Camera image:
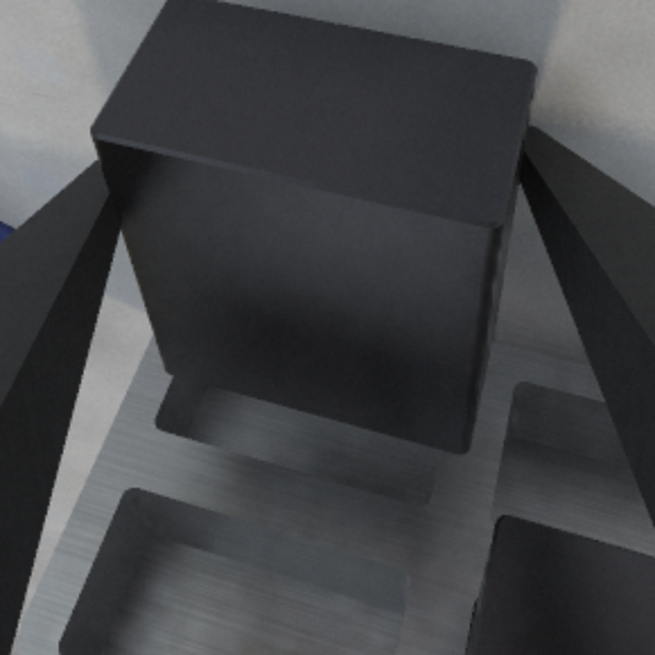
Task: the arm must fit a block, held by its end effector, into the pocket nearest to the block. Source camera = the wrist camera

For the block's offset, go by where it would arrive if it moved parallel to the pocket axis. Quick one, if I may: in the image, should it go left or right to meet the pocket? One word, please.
left

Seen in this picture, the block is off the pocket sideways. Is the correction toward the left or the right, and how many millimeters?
Toward the left, 5.0 mm

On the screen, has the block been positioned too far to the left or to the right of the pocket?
It has been positioned too far to the right.

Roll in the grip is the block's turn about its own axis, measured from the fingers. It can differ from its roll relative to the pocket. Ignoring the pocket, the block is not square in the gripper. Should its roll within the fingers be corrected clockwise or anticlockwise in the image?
Anticlockwise

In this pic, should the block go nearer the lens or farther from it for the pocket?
Farther

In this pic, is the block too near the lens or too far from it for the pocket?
Too near
